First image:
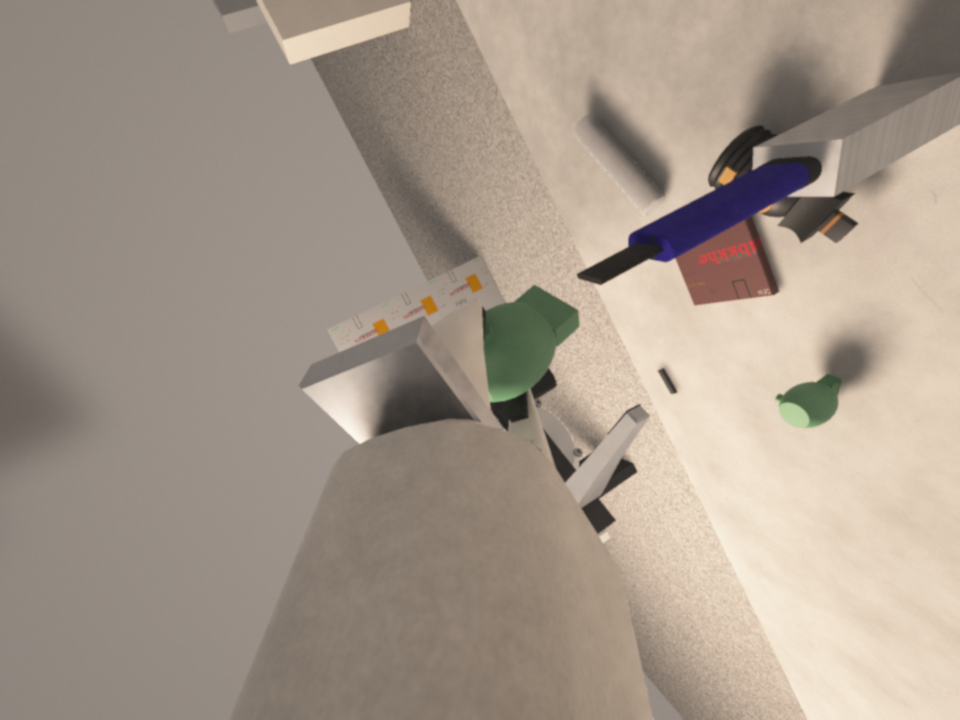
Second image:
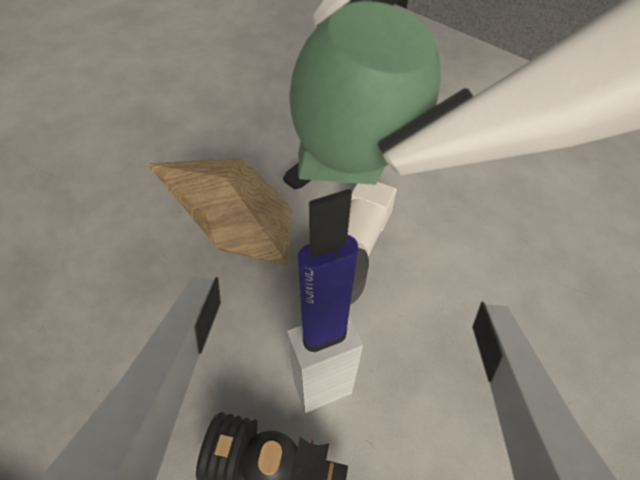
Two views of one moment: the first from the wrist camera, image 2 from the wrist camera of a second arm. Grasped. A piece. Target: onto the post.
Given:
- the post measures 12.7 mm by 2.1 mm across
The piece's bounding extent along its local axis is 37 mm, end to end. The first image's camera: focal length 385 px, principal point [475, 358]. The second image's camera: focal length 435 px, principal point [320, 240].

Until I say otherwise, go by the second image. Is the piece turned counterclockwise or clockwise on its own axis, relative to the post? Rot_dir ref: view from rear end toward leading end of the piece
clockwise

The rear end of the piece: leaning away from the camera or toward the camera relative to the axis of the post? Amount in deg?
toward, 7°

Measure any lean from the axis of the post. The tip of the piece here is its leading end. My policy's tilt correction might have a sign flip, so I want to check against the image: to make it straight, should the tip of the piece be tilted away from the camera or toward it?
The tip should be tilted toward the camera.
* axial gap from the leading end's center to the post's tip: 0.014 m
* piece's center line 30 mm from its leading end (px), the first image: [489, 364]
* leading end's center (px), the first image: [556, 304]

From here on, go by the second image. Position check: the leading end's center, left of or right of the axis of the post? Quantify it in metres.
right, 0.001 m

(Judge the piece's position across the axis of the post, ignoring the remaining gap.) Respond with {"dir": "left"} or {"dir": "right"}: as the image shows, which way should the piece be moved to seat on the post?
{"dir": "left"}
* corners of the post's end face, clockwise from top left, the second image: [308, 201], [349, 188], [353, 193], [310, 206]
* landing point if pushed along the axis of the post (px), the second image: [335, 204]
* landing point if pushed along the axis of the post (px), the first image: [590, 286]
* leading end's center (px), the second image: [337, 168]
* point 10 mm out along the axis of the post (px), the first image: [564, 292]

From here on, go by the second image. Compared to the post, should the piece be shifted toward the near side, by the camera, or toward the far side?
Toward the far side, 2 mm.

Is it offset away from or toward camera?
Toward

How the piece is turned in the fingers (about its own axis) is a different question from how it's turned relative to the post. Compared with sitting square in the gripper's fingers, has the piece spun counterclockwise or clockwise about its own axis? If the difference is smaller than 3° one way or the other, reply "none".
clockwise
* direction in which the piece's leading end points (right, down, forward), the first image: [0.74, -0.64, 0.21]
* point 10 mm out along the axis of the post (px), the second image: [331, 171]
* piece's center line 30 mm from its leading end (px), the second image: [371, 69]
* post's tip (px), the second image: [330, 197]
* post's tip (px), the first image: [588, 279]

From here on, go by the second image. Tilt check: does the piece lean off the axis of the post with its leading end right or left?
left

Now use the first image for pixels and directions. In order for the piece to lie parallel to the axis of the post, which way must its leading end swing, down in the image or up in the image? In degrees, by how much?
down, 12°

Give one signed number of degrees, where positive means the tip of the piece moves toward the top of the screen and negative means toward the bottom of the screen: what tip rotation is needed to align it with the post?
-12
